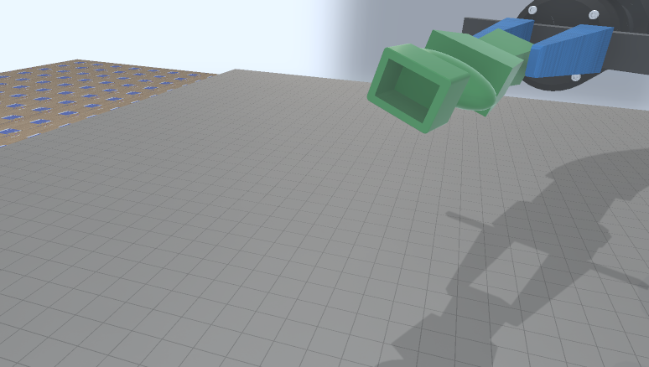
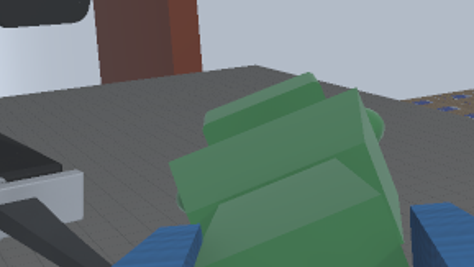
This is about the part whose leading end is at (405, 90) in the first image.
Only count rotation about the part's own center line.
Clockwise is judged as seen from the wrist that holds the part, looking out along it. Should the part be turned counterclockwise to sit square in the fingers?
No

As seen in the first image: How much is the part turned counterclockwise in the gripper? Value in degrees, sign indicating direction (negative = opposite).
-17

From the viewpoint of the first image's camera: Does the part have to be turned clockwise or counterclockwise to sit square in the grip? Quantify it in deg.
Counterclockwise, 17 degrees
